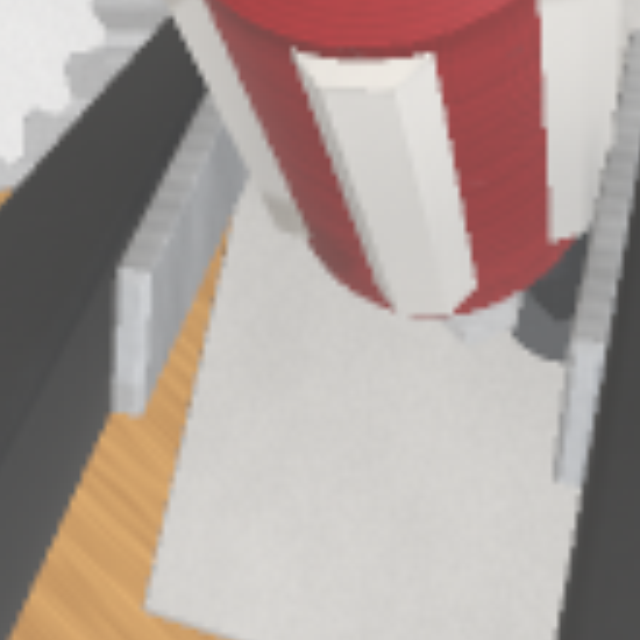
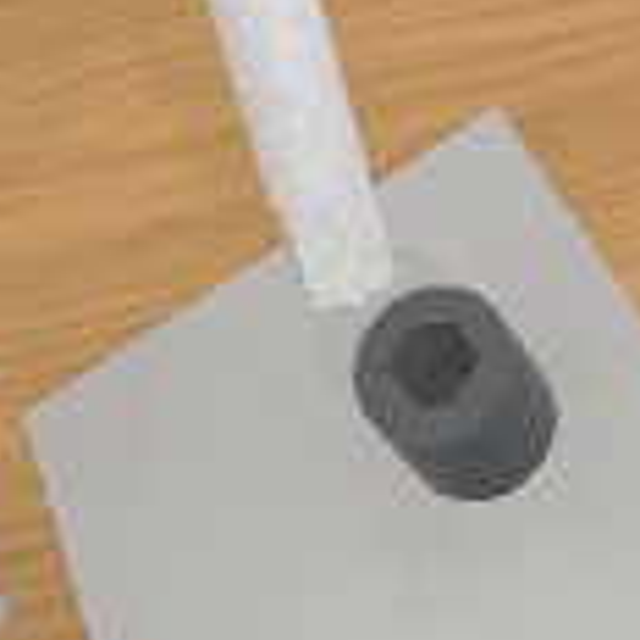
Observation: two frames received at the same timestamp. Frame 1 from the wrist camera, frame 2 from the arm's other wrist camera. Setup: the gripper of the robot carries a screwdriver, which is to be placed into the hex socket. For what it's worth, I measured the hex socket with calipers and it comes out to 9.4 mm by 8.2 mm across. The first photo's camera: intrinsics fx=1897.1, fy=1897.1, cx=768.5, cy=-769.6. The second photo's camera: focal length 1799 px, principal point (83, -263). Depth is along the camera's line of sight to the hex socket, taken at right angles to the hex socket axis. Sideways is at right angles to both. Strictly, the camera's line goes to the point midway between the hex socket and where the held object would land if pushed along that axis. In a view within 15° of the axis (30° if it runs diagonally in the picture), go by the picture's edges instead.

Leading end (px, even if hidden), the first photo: (478, 293)
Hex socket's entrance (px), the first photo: (565, 270)
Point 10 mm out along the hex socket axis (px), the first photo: (525, 282)
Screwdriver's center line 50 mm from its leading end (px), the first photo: (450, 141)
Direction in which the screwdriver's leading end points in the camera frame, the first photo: [-0.08, 0.65, 0.76]
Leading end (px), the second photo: (347, 285)
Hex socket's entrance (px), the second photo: (431, 363)
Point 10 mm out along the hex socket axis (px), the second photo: (391, 313)
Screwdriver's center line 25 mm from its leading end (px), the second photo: (273, 34)
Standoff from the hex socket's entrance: 1.74 cm
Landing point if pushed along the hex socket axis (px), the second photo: (421, 375)
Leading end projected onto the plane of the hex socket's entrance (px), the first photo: (552, 271)
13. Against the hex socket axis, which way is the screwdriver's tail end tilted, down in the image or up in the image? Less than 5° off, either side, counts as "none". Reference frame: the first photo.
Up
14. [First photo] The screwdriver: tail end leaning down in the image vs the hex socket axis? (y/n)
No
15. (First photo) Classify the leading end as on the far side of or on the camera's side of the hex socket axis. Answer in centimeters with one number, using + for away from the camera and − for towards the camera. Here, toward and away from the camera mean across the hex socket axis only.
0.14
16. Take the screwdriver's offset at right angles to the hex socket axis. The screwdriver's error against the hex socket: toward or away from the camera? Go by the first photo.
Away
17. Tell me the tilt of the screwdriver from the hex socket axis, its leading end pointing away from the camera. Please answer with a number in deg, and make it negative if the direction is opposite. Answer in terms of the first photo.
25
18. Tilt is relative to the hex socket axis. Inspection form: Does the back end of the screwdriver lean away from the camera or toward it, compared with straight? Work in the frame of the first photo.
The back end leans 25° toward the camera.
